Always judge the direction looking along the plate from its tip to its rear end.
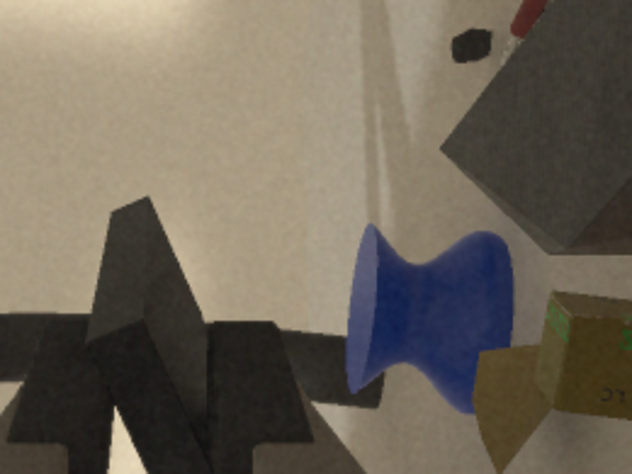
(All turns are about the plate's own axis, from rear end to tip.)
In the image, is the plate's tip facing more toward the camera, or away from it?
Away

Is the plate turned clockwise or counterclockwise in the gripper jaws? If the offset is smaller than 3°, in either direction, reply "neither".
Clockwise

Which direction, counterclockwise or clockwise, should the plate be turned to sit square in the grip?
Counterclockwise
